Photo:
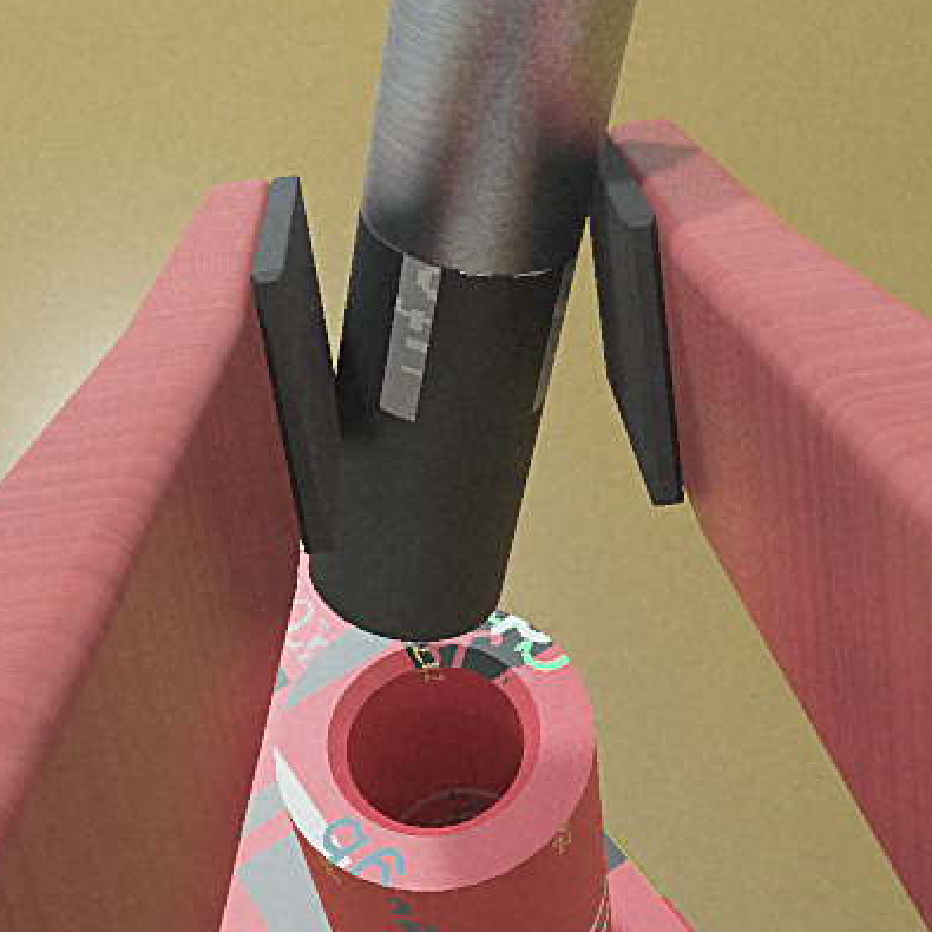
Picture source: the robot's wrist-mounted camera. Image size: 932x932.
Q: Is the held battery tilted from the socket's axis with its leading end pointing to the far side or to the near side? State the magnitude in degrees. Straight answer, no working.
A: near side, 10°

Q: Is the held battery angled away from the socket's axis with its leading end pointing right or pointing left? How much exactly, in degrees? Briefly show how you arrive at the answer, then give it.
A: Leading end at (404, 577)
30 mm back along its center line: (471, 218)
If it were straight, that would be at (339, 280)
The difference has a component of 145.8 px right
At about 16.13 px/mm, that's 145.8 / 16.13 = 9.0 mm
Its top leans asin(9.0 / 30) = 17° that way, so its leading end points left
Answer: left, 17°

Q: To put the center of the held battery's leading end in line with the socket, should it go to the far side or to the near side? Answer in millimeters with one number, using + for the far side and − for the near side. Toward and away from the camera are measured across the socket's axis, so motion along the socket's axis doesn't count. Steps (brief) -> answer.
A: Leading end at (404, 577), socket at (433, 734)
Gap along the axis ≈ 26.6 mm
Pushed straight in, it lands at (445, 763)
Its miss has a component of 31.0 px to the near side
Scale that way ≈ 10.51 px/mm
Offset = 31.0 / 10.51 = 2.9 mm
Answer: 2.9
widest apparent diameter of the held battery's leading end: 195 px
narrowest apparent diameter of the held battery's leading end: 128 px
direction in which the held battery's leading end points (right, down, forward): [-0.13, 0.86, 0.50]
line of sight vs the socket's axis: 31°
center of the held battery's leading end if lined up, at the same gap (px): (391, 547)
